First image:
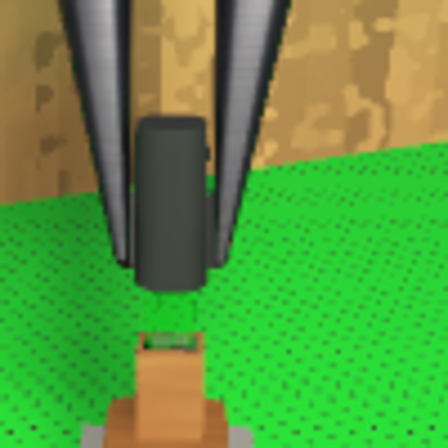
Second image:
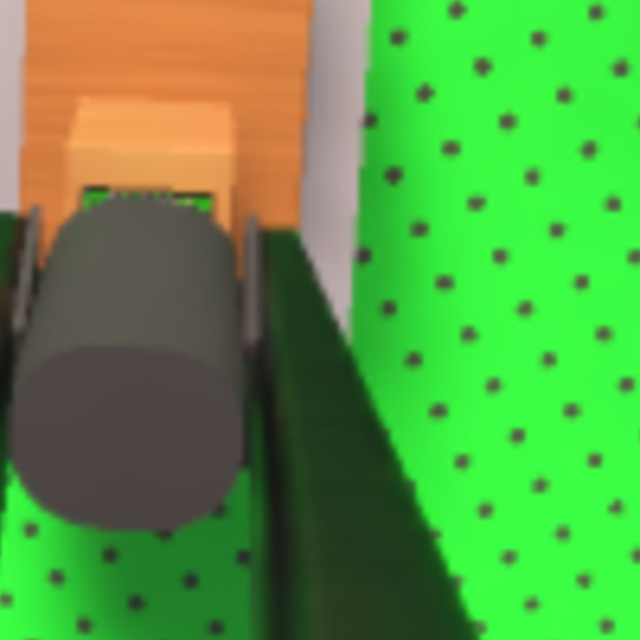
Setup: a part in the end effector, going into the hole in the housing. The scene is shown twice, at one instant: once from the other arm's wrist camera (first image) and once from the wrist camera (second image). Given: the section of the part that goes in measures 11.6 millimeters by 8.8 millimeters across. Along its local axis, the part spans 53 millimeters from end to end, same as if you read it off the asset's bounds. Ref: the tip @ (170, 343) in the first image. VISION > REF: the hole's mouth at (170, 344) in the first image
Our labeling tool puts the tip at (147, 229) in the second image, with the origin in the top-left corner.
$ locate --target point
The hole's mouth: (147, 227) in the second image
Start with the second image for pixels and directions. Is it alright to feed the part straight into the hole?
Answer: Yes. It's lined up and straight, so slide it straight in.
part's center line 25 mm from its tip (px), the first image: (171, 241)
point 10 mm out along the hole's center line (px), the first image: (171, 303)
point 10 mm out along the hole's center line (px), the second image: (143, 258)
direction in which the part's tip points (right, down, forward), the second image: [-0.02, -0.13, 0.99]
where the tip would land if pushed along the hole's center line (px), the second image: (147, 228)
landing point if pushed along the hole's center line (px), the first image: (170, 344)
